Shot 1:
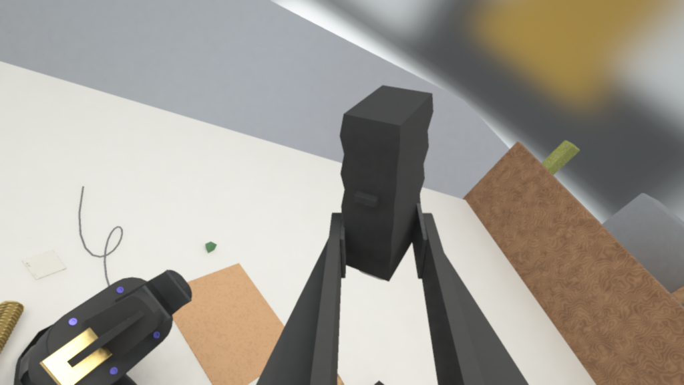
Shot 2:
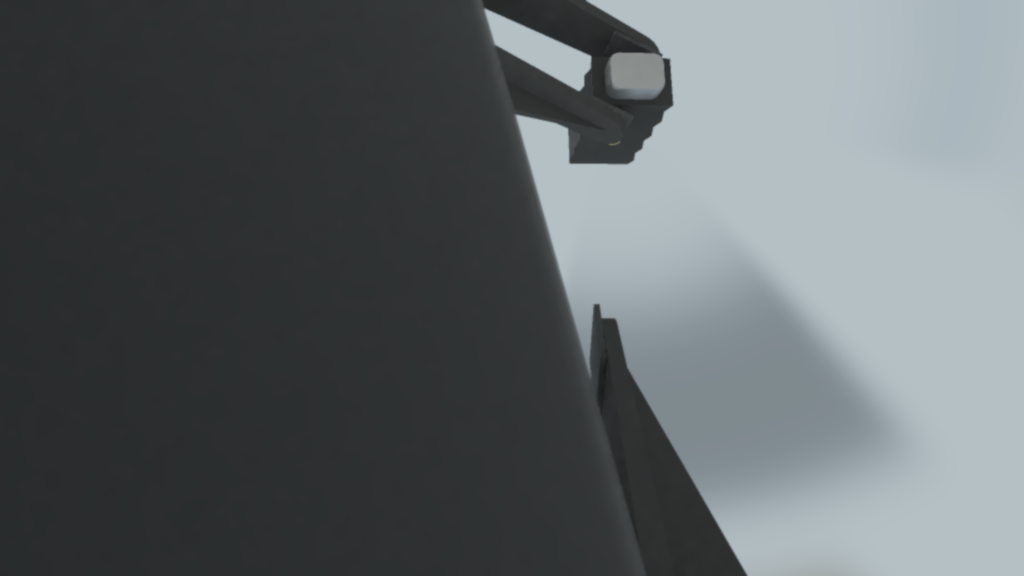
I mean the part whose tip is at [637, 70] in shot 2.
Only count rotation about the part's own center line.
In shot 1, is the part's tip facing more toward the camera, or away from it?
away
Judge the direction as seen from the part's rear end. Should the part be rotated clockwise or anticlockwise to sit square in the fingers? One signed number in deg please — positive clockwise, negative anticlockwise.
-26.7
